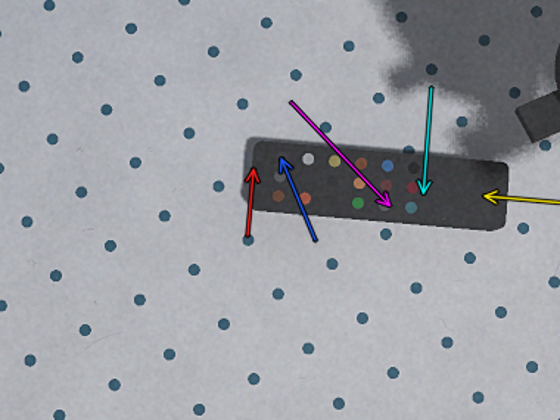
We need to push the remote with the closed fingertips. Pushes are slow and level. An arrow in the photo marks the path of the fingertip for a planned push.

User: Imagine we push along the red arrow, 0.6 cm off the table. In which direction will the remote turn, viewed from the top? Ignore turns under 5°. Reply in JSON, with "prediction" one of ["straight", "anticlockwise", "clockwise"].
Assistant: {"prediction": "clockwise"}
